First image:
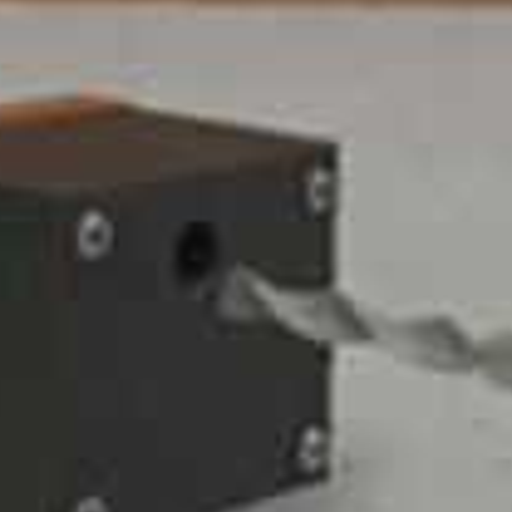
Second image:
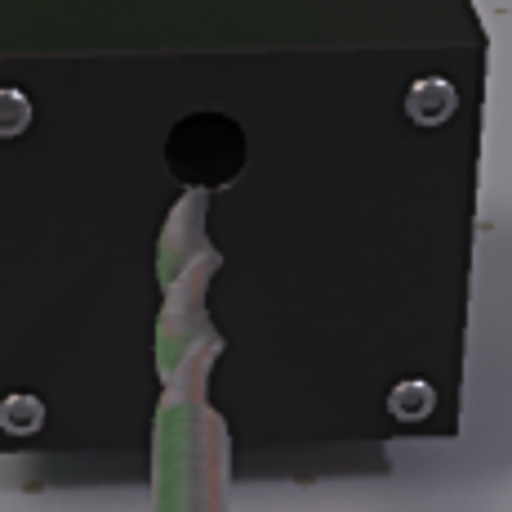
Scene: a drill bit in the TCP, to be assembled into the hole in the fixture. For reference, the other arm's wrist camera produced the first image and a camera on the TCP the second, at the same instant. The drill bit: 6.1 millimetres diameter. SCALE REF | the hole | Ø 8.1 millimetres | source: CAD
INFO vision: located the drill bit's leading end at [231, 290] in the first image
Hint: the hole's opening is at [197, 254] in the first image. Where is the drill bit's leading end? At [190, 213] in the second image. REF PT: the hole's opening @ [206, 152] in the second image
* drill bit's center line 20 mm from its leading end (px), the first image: [361, 323]
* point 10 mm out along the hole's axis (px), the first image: [262, 268]
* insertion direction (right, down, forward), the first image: [-0.70, -0.12, 0.70]
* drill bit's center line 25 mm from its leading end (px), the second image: [190, 345]
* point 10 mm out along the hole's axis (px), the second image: [214, 198]
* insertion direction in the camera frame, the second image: [-0.07, -0.57, 0.82]
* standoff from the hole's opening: 7.2 mm
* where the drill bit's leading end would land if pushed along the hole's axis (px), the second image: [185, 180]
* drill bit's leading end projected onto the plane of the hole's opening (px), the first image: [185, 280]

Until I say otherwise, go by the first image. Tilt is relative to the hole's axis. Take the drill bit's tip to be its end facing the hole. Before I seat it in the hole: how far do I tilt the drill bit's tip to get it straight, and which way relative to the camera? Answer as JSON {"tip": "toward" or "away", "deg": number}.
{"tip": "toward", "deg": 4}

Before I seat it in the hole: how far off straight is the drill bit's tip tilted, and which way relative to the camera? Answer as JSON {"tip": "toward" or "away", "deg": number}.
{"tip": "away", "deg": 4}

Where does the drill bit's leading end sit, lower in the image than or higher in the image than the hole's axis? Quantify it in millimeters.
3.3 mm lower

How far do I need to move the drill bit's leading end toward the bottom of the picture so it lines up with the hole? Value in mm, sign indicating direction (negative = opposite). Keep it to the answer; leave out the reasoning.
-3.3

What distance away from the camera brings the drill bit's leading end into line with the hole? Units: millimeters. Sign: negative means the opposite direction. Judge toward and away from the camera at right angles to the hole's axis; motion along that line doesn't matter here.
1.2

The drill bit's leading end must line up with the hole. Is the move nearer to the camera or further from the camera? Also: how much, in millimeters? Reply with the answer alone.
1.2 mm further

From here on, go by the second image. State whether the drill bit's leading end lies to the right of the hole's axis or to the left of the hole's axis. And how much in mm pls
2.4 mm left

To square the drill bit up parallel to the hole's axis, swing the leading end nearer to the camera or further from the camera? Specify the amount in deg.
1° nearer

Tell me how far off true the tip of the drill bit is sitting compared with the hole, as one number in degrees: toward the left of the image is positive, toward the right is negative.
-4°

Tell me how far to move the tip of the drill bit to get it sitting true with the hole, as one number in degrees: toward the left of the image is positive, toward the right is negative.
4°
